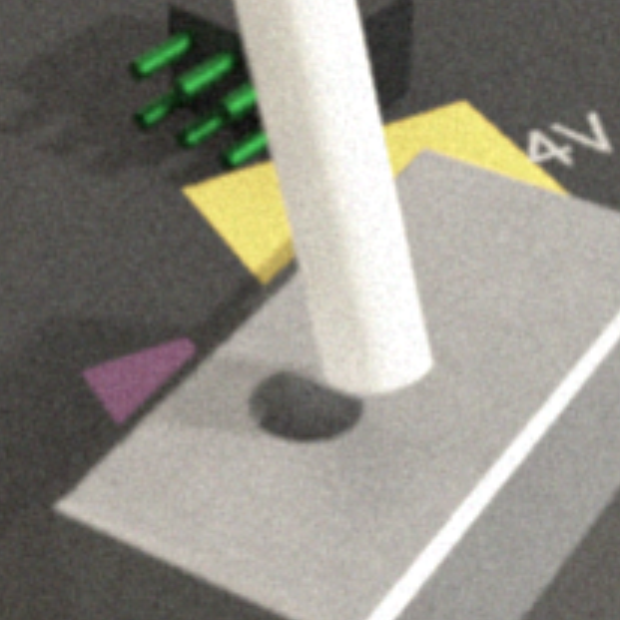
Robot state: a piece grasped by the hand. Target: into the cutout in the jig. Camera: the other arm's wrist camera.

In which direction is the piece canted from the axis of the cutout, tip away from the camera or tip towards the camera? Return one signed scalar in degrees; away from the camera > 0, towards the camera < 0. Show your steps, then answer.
If it were straight, the piece would be seen about 50° from end-on
It's seen about 61° from end-on
Its top leans 61 - 50 = 11° away from the camera, so its tip points towards the camera
Answer: -11
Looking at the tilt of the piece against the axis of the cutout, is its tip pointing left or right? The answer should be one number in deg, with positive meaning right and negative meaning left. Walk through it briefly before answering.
Tip at [381, 365]
30 mm back along its center line: [314, 68]
If it were straight, that would be at [388, 90]
The difference has a component of 73.7 px left
At about 11.82 px/mm, that's 73.7 / 11.82 = 6.2 mm
Its top leans asin(6.2 / 30) = 12° that way, so its tip points right
Answer: 12
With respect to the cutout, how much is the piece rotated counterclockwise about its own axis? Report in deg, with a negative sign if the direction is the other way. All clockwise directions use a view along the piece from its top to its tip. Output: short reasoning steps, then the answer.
Across its tip, its midline runs from [347, 380] to [415, 350]
Matched to the cutout, that would run from [361, 385] to [401, 345]
So it's rolled about 31° clockwise
Answer: -31
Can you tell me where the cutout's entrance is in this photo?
[306, 403]
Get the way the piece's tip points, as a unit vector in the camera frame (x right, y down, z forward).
[0.23, 0.84, 0.49]
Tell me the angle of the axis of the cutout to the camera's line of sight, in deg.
49
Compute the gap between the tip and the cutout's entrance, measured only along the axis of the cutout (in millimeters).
5.1
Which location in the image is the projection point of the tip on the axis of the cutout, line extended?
[305, 363]
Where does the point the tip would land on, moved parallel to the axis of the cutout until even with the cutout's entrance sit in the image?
[380, 406]
